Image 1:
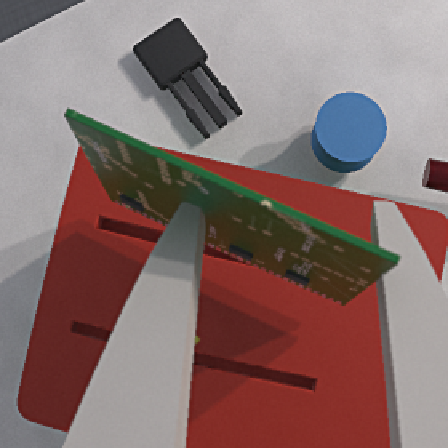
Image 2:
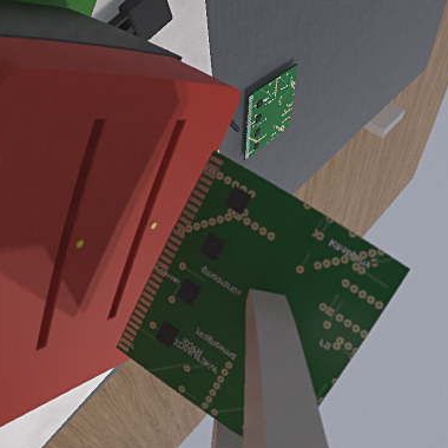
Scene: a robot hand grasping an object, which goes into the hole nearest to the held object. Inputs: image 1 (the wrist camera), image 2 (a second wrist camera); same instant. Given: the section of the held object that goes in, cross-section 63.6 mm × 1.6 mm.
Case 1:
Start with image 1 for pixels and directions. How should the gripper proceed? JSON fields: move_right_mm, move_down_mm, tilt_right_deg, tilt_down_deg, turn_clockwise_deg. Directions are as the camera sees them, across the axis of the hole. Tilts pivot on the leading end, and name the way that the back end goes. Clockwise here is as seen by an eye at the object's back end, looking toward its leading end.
{"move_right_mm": -3.1, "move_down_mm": -0.7, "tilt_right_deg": -2, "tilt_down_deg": 6, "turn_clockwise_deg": -11}

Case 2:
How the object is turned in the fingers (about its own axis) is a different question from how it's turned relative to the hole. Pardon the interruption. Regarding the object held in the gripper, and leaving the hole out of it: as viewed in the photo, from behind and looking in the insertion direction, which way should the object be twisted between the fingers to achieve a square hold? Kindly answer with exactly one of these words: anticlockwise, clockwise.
anticlockwise

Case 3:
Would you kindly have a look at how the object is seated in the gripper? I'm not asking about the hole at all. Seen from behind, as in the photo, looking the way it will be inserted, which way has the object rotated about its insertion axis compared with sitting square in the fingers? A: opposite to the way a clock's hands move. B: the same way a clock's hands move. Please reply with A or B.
B
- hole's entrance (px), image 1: [216, 251]
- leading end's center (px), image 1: [226, 250]
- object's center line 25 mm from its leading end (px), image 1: [226, 228]
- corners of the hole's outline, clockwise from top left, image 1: [98, 216], [339, 273], [337, 284], [95, 228]
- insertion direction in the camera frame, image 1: [-0.05, 0.19, 0.98]
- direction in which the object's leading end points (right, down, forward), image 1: [-0.09, 0.30, 0.95]
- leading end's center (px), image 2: [161, 254]
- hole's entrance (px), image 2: [141, 227]
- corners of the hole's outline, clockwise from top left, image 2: [178, 120], [185, 120], [115, 316], [107, 319]
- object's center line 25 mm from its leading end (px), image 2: [235, 303]
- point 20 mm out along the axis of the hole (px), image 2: [194, 266]
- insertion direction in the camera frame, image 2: [-0.77, -0.57, 0.27]
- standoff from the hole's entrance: 9.1 mm
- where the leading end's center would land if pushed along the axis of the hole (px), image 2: [138, 237]
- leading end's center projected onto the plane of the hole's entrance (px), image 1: [228, 253]
